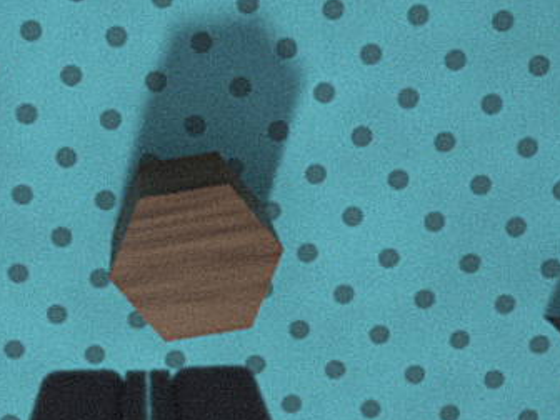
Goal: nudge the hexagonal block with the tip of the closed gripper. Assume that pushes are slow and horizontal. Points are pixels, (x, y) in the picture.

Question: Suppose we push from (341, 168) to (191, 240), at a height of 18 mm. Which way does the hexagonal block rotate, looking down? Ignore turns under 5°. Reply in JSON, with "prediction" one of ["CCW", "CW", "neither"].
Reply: {"prediction": "neither"}
